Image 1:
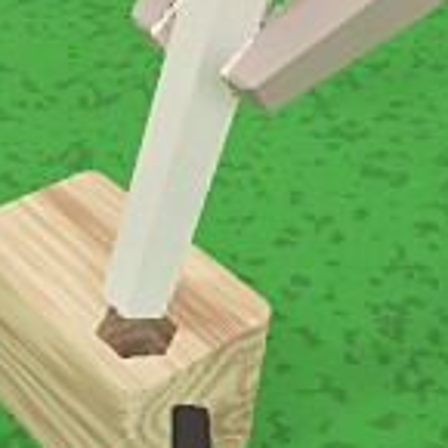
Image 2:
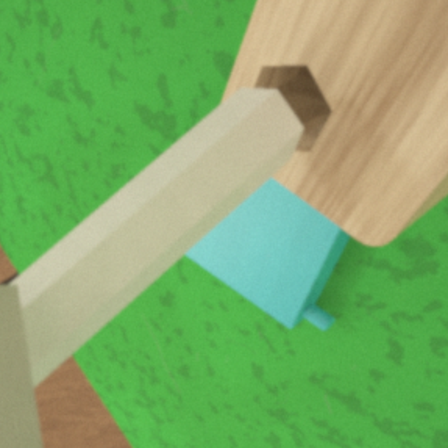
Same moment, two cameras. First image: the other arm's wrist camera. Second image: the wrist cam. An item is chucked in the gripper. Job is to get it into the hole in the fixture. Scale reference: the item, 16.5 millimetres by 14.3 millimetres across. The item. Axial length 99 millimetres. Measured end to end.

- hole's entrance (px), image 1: (136, 329)
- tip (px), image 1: (137, 292)
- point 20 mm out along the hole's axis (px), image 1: (142, 261)
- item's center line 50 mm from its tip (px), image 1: (189, 122)
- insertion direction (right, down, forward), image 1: [-0.06, 0.83, 0.55]
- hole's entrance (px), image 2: (286, 109)
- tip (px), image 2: (265, 124)
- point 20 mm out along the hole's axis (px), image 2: (216, 155)
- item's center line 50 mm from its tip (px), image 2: (71, 293)
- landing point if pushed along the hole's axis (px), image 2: (296, 104)
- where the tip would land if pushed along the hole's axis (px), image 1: (135, 322)
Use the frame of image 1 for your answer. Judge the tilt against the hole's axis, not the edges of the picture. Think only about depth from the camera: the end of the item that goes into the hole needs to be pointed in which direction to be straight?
Toward the camera
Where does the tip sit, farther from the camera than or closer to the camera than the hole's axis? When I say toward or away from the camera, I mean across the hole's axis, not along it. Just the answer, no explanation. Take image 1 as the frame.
farther
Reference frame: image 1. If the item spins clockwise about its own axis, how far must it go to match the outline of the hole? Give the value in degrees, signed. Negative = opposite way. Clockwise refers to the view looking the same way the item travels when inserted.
0.0
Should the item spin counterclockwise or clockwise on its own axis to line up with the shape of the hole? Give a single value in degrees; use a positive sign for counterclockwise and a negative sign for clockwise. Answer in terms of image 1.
0.0
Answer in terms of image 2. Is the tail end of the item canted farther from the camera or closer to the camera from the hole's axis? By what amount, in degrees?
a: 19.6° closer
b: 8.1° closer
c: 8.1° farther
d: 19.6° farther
c
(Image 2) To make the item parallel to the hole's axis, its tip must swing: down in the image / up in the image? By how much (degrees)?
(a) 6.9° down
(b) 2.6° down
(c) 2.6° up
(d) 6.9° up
a
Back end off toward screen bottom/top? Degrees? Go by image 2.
Toward screen bottom, 6.9°
